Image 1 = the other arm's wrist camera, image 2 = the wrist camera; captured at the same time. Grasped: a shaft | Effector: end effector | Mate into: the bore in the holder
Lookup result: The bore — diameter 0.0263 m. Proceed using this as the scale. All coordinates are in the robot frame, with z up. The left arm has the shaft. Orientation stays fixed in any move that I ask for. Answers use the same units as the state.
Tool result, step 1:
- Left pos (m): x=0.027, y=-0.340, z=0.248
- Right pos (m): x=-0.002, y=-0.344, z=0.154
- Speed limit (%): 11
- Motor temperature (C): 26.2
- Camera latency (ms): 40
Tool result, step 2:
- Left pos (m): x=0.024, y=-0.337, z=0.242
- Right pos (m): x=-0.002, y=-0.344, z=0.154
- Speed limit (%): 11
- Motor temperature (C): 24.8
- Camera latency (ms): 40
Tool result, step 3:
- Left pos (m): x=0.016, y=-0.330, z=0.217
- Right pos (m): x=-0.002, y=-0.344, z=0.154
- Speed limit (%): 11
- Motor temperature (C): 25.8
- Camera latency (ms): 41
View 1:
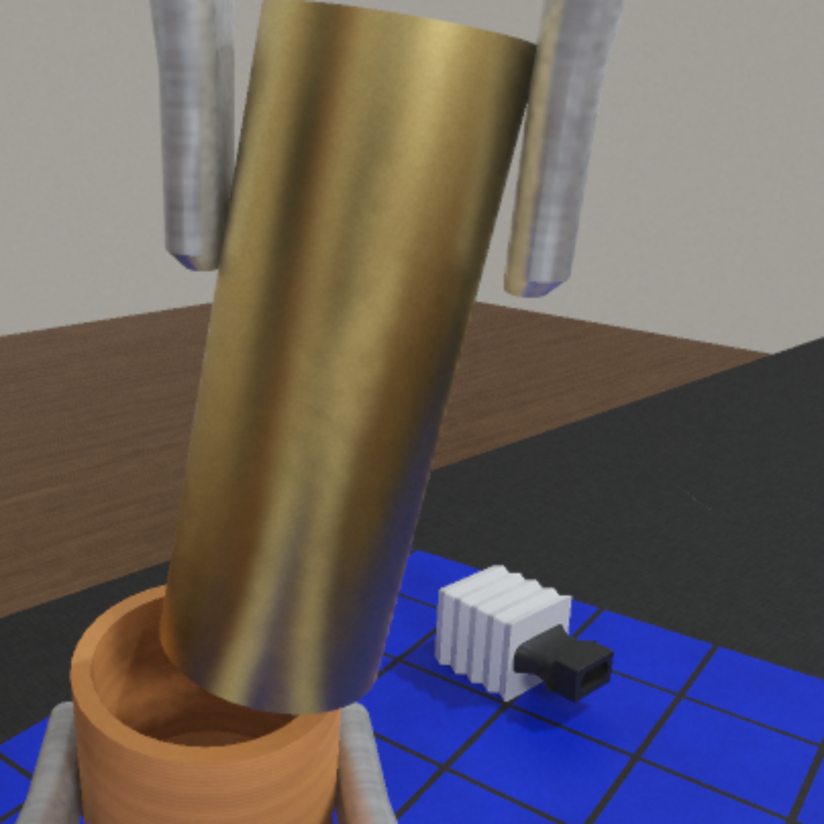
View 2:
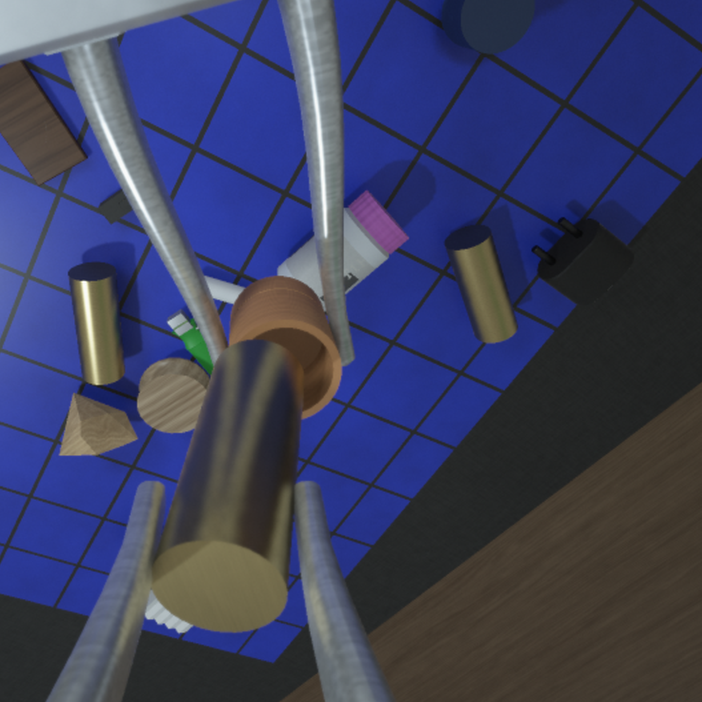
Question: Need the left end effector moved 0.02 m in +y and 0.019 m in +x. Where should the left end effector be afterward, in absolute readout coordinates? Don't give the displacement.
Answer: x=0.035, y=-0.310, z=0.217
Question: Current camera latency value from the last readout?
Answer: 41 ms
